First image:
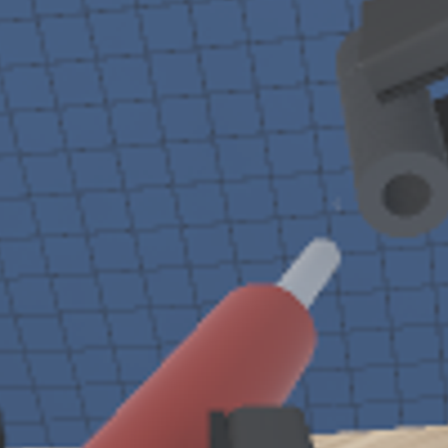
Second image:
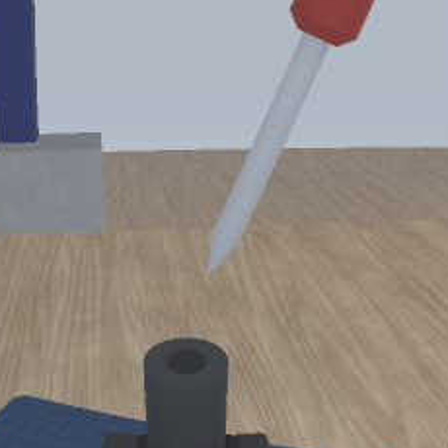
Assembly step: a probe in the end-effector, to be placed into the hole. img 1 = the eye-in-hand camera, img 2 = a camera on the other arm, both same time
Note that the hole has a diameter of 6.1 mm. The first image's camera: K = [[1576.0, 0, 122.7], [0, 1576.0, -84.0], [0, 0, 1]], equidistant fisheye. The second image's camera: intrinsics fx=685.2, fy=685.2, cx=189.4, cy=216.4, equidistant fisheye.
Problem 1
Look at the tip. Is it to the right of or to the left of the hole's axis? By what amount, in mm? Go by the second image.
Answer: Right, 3 mm
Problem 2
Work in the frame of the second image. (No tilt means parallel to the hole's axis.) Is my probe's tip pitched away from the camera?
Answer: No.
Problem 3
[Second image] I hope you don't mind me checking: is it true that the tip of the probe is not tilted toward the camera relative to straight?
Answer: No
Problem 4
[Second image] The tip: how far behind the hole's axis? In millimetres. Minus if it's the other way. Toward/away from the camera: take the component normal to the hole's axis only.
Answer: 9
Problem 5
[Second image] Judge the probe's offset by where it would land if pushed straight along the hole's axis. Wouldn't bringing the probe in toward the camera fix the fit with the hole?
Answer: Yes
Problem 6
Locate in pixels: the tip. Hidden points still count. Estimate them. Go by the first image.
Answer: [330, 245]
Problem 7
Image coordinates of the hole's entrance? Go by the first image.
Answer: [406, 195]
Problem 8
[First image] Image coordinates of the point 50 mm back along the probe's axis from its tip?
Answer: [235, 370]
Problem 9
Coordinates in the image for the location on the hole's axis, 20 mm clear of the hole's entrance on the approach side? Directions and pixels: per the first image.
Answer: [426, 285]
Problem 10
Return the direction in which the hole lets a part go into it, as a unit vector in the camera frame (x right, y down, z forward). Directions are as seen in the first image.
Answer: [0.05, -0.34, 0.94]
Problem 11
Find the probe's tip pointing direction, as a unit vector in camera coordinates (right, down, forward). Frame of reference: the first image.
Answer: [0.29, -0.01, 0.96]
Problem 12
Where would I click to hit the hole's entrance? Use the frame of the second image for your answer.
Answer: [185, 361]
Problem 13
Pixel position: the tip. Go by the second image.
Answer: [209, 272]
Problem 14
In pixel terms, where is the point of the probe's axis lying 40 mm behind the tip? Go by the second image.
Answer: [326, 16]
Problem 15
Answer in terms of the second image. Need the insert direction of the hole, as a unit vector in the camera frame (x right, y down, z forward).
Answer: [0.00, 0.92, 0.40]
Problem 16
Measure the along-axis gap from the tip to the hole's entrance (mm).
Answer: 9 mm
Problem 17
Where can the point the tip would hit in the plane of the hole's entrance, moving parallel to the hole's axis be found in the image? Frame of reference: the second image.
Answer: [208, 325]
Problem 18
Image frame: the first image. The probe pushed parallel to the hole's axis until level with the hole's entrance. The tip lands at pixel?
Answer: [325, 204]
